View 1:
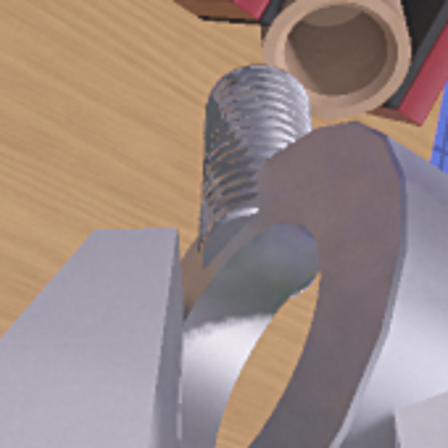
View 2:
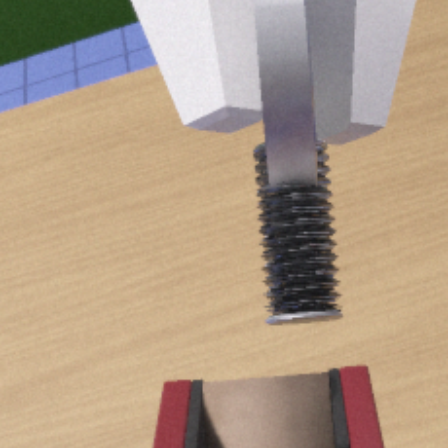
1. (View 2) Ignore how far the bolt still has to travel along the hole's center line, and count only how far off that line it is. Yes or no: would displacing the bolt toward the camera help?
Yes
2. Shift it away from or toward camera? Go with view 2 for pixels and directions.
Toward
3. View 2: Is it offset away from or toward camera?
Away
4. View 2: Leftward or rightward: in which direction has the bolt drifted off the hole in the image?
Rightward
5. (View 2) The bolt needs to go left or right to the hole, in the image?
Left
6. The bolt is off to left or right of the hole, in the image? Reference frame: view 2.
Right
